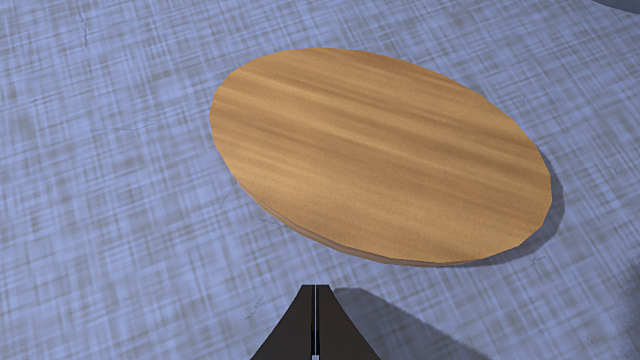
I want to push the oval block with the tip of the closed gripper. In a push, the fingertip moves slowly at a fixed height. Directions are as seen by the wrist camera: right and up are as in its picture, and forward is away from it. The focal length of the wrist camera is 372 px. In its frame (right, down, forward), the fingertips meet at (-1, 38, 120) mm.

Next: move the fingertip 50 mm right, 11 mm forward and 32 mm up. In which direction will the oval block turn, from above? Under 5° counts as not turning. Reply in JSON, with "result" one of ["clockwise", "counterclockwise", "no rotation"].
{"result": "counterclockwise"}

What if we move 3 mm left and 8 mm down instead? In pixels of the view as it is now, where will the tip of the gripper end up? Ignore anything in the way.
(304, 320)

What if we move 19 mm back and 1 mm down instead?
(314, 320)
